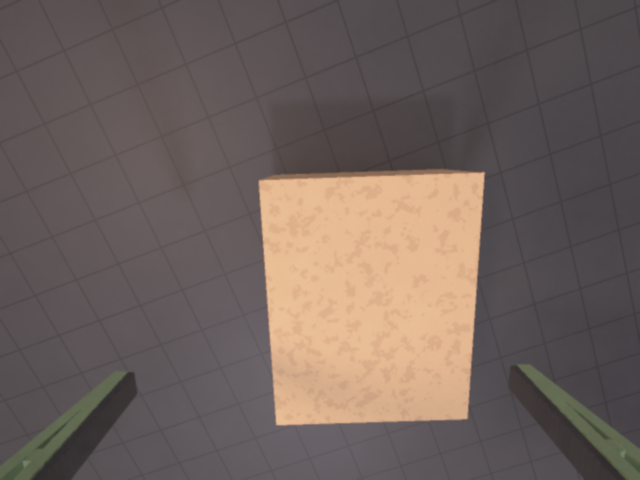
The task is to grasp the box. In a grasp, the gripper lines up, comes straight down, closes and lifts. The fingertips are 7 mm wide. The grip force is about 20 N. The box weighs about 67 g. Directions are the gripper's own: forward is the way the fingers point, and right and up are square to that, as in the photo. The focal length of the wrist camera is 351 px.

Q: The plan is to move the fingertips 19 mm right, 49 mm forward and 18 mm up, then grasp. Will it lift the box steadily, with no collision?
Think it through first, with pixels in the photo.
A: Open fingertips: [239, 264] and [495, 260]
Their height above the table: 21 mm
Way in: clear.
The fingers overlap it by 19 mm from their tips.
Width at the pads: 71 mm
Once gripped, the pads press on it head-on.
Weight: about 67 g
Center of mass: [364, 288], 12 mm horizontally from the middle of where it's gripped
The pads can hold that.
Answer: Yes

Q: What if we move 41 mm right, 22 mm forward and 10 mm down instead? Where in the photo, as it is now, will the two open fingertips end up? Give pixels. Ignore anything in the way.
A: [295, 366] and [592, 361]
